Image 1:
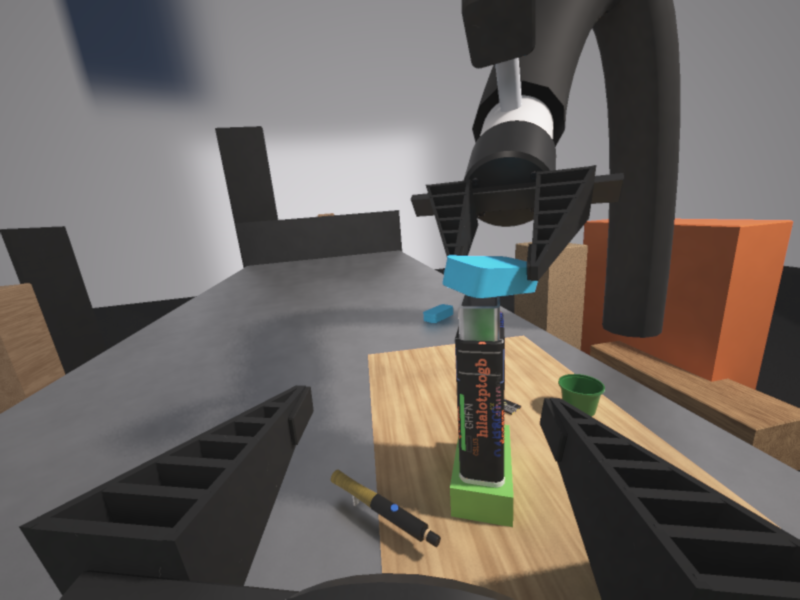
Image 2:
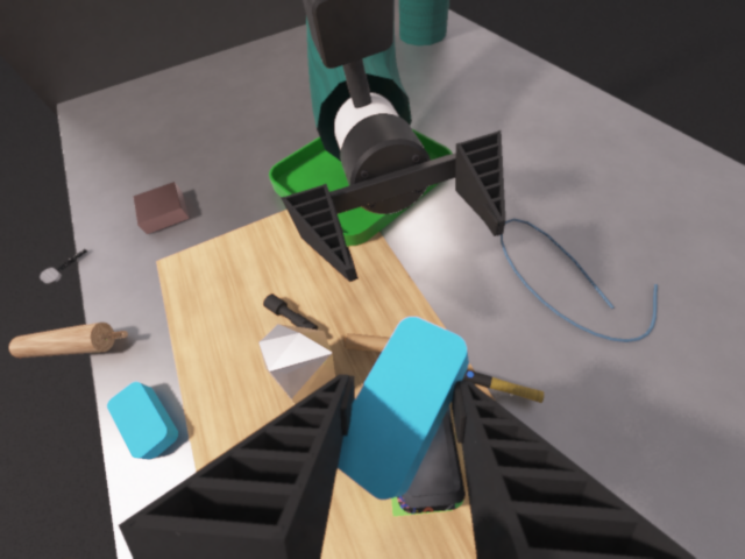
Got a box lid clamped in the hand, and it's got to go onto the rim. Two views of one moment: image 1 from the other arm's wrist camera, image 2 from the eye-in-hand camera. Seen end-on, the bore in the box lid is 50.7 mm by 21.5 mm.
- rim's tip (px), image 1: [480, 295]
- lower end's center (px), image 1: [490, 287]
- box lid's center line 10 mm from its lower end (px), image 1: [494, 269]
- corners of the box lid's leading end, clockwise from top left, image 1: [437, 283], [501, 279], [538, 292], [475, 299]
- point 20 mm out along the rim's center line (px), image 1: [480, 260]
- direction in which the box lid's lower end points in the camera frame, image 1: [-0.14, 0.94, 0.30]
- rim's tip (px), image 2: [424, 424]
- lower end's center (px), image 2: [407, 405]
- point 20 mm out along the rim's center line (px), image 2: [427, 414]
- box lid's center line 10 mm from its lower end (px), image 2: [401, 400]
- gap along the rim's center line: 0.0058 m
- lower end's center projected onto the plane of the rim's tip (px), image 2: [407, 408]
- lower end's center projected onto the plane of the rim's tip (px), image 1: [490, 298]
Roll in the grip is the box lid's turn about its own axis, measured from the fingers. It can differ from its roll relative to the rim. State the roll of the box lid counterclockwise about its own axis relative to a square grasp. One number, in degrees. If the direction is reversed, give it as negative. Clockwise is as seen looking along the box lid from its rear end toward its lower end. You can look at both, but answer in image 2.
-28.1
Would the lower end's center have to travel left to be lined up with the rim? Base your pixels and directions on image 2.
no
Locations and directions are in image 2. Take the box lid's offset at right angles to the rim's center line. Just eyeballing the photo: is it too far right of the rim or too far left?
It's too far left.
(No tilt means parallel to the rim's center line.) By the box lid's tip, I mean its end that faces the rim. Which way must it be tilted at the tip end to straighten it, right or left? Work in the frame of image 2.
left
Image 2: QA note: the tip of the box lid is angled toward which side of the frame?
Right
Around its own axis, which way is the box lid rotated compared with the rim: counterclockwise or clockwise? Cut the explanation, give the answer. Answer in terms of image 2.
clockwise
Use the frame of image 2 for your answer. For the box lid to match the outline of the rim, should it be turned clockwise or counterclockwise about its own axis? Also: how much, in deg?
counterclockwise, 36.9°
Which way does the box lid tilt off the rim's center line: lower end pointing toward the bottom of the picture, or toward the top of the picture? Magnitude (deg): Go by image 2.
up, 2.3°
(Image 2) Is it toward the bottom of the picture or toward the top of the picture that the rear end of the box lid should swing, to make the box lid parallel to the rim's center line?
up
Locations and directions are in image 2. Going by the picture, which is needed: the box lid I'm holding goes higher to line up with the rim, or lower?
lower
